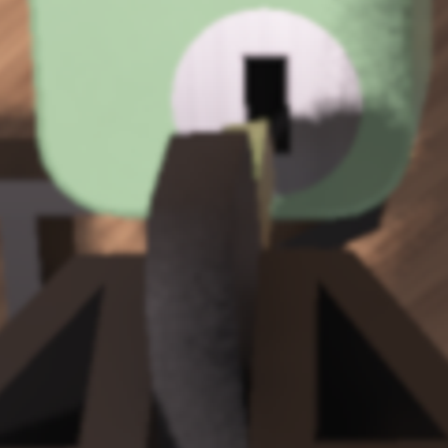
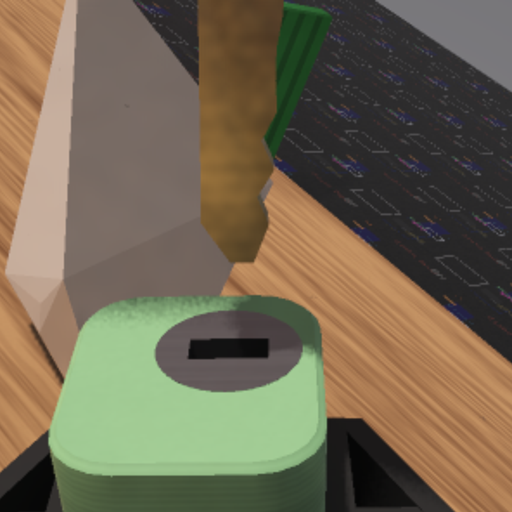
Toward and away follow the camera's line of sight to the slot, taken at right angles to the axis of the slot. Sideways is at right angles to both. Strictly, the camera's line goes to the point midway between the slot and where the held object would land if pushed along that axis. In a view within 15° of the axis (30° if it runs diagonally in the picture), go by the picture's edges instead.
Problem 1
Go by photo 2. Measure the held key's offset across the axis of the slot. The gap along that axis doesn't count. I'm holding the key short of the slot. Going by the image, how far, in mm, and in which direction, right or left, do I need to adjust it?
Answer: 1.4 mm, left
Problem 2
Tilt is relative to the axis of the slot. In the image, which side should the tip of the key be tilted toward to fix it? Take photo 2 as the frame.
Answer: Right
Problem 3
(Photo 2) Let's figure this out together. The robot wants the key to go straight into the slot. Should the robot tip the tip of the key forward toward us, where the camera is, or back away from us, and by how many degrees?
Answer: Back away from us, 4.6 degrees.
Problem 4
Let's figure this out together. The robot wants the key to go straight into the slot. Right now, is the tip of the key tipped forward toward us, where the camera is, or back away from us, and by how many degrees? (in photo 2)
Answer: Forward toward us, 4.6 degrees.
